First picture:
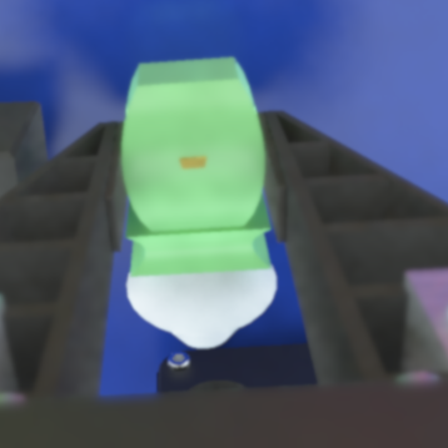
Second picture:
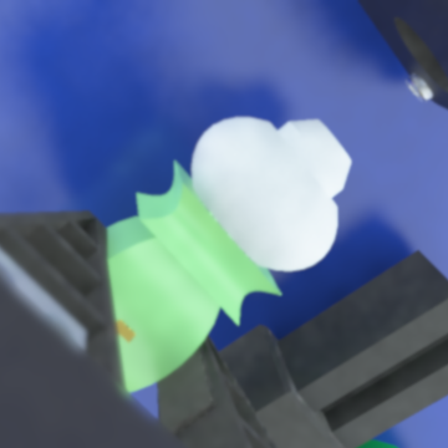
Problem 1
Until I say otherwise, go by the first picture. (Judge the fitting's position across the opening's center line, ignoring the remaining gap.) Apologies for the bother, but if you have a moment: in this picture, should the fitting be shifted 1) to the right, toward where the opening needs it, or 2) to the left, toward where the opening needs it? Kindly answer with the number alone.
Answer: 1
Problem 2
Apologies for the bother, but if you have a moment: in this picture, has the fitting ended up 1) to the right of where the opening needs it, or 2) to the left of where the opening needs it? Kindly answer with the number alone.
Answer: 2
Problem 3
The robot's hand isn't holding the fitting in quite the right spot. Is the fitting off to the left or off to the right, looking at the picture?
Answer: It's off to the left.
